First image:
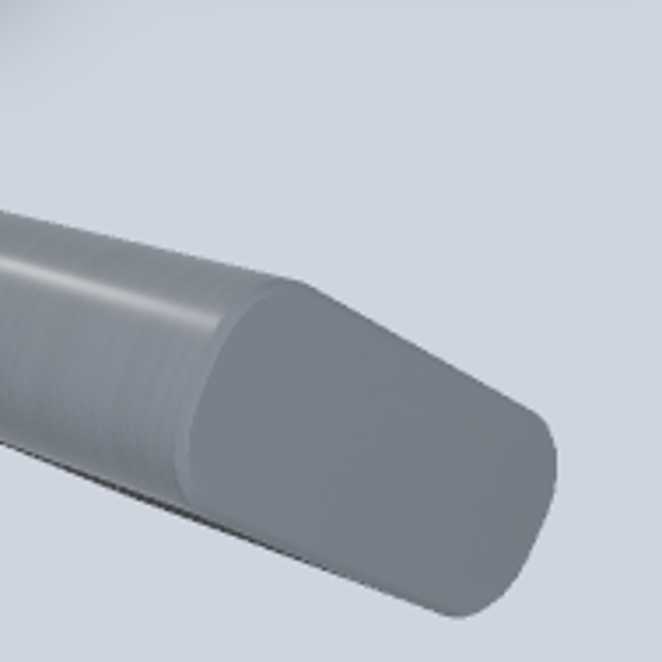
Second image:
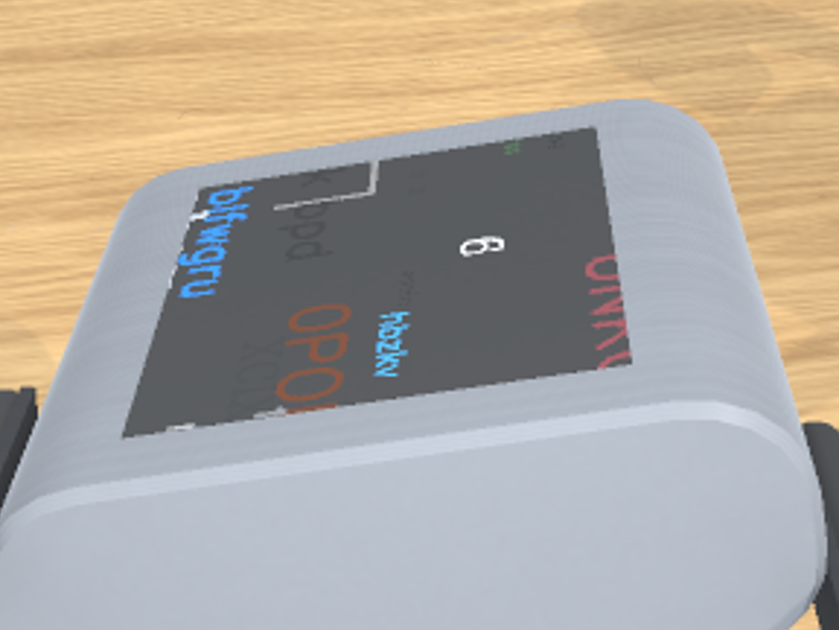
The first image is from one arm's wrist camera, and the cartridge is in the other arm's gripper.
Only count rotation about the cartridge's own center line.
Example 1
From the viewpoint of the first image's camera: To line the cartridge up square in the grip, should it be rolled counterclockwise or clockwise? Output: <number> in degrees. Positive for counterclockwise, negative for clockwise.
13

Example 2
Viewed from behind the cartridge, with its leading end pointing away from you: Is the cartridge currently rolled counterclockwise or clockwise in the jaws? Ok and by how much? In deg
counterclockwise, 13 degrees

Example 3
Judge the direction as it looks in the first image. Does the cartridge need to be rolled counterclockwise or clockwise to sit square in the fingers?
counterclockwise

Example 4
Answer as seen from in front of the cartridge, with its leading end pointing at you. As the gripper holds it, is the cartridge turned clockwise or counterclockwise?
clockwise
